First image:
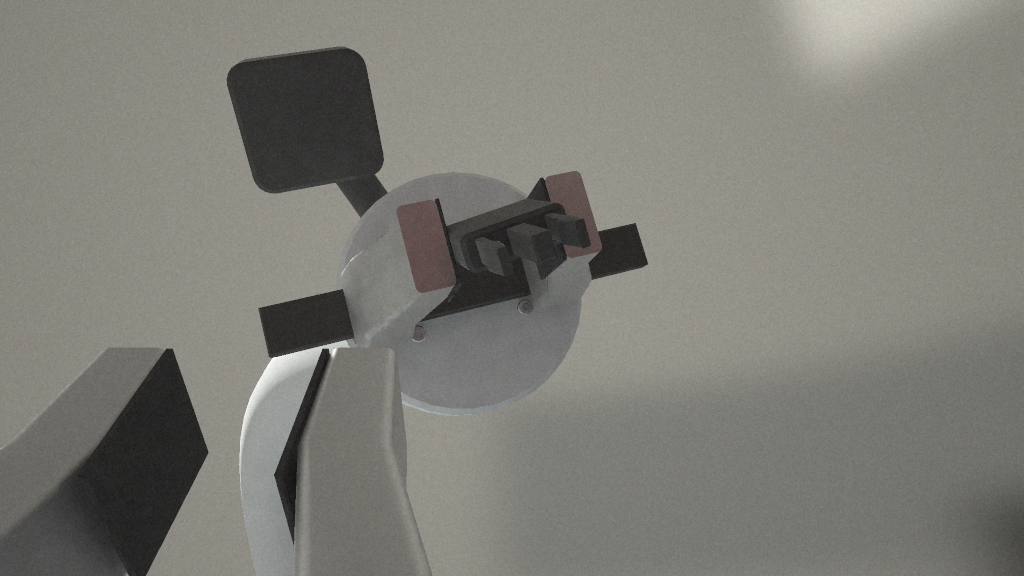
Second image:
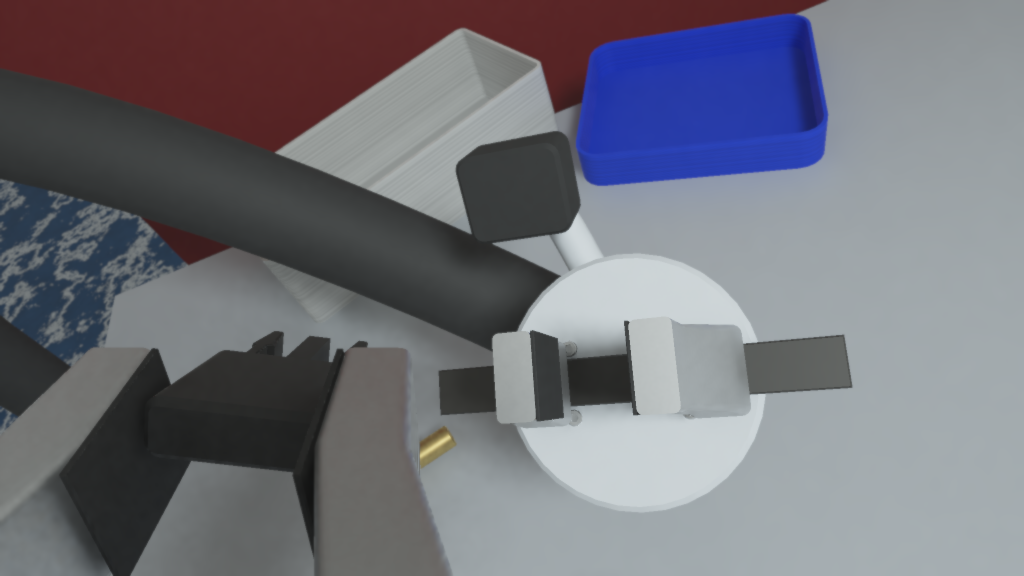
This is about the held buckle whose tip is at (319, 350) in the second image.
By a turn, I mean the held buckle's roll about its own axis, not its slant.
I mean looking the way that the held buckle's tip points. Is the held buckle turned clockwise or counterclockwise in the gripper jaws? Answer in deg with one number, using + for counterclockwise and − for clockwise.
-7
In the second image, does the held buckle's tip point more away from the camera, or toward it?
away
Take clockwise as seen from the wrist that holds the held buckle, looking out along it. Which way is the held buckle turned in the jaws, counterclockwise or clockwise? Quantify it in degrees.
clockwise, 7 degrees
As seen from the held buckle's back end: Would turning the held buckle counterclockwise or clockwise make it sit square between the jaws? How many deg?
counterclockwise, 7 degrees
